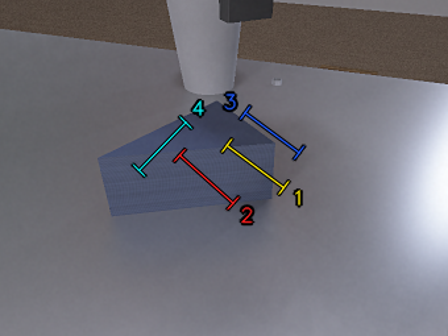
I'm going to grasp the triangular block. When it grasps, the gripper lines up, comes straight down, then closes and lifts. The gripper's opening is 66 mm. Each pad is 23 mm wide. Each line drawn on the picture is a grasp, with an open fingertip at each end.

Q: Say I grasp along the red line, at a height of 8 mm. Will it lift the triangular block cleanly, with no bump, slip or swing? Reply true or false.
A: true
